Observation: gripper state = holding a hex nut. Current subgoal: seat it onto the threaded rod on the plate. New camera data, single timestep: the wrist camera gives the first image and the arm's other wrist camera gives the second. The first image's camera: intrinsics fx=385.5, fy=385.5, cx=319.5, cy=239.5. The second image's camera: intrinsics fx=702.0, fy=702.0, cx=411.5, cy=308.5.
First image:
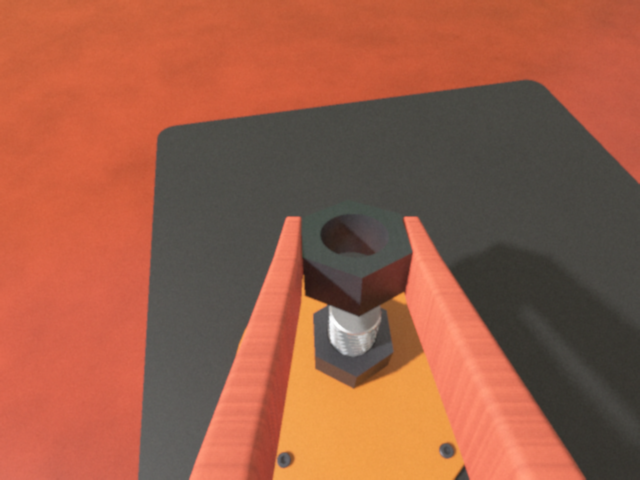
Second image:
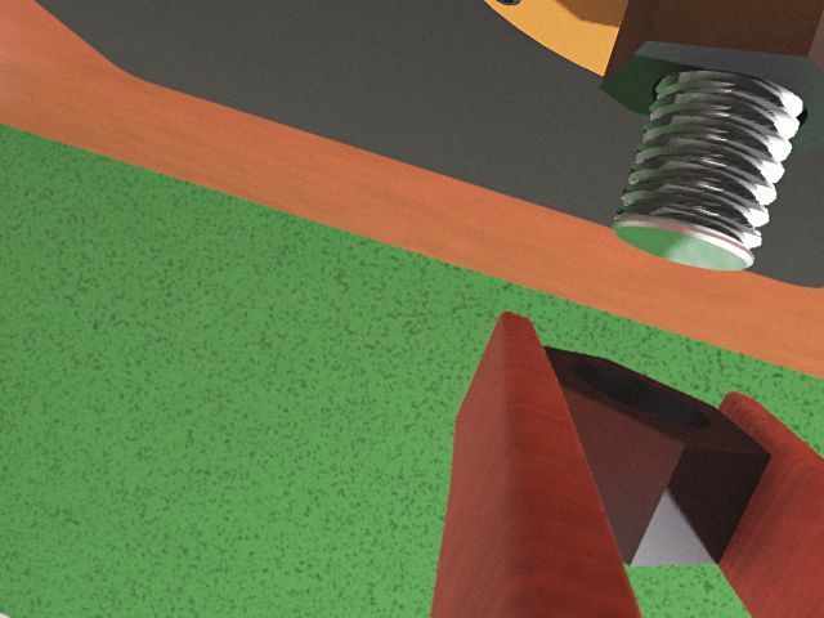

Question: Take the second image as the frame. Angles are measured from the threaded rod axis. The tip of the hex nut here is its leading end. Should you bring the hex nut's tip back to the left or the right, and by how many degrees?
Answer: The left, 4.8°

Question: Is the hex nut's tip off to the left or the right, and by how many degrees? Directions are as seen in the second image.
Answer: The right, 4.8°

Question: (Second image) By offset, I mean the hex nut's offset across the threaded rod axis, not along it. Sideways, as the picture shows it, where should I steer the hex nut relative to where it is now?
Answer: Further left

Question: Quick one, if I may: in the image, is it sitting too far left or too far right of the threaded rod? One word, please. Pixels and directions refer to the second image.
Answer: right

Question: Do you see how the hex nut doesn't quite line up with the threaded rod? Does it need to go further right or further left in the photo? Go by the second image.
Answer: It needs to go further left.

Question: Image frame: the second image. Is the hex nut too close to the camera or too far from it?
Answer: Too far

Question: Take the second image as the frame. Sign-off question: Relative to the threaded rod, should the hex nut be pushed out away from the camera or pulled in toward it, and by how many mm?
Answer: In toward the camera, 4 mm

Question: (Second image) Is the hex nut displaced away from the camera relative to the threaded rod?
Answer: Yes

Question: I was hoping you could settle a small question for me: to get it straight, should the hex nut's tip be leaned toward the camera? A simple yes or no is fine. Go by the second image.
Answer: No

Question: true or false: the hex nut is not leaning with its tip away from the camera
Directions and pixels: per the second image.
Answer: true

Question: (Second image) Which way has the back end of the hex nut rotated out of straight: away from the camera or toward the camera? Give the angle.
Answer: Away from the camera, 12.6°
